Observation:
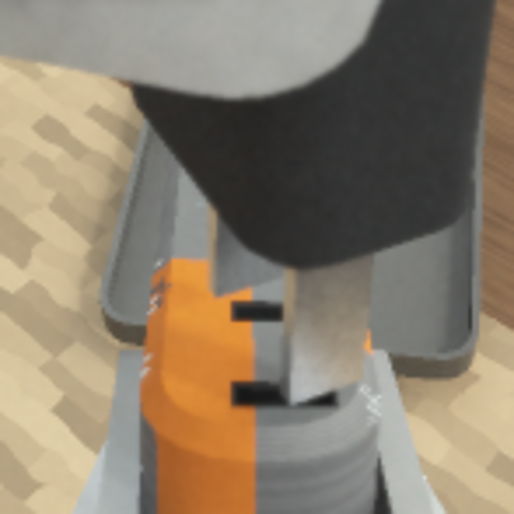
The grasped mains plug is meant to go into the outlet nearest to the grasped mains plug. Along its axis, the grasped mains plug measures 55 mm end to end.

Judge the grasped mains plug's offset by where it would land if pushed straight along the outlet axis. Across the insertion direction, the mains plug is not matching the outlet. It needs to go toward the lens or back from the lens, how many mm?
Back from the lens, 3.4 mm.
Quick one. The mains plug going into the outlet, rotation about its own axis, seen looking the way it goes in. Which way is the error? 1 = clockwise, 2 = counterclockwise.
2
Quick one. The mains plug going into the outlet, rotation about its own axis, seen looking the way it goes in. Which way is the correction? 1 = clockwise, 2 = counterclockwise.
1
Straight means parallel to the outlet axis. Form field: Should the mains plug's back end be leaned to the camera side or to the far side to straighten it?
The back end should be leaned 13.0° to the far side.
